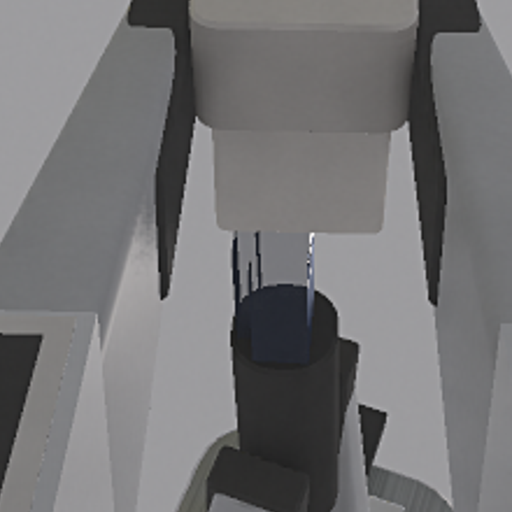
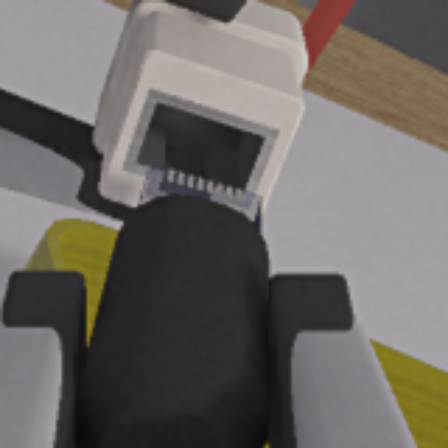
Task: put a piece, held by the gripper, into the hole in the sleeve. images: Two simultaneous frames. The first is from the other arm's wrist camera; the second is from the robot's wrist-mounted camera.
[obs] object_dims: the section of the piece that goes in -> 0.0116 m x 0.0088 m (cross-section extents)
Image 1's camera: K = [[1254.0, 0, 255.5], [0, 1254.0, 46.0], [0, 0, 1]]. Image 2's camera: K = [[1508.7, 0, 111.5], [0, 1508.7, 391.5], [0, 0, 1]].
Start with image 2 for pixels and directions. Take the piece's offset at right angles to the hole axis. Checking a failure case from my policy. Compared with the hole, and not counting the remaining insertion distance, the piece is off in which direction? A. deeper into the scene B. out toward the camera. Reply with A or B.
A
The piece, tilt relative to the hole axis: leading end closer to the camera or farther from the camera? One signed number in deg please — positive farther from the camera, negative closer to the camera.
3
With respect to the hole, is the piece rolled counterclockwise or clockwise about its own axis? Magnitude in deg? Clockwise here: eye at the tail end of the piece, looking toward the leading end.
counterclockwise, 3°
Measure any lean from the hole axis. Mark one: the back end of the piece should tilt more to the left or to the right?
right
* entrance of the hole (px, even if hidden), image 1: [300, 171]
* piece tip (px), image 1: [281, 239]
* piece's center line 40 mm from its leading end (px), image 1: [289, 448]
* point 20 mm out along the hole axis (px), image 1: [298, 288]
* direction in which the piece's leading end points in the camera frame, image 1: [-0.04, -0.79, -0.61]
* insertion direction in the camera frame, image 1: [-0.01, -0.76, -0.66]
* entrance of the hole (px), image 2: [200, 149]
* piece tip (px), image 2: [196, 208]
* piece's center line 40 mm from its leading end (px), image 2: [174, 381]
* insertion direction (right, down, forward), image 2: [0.04, -0.49, 0.87]
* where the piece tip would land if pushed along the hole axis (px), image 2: [196, 168]
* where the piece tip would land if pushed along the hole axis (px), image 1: [281, 169]
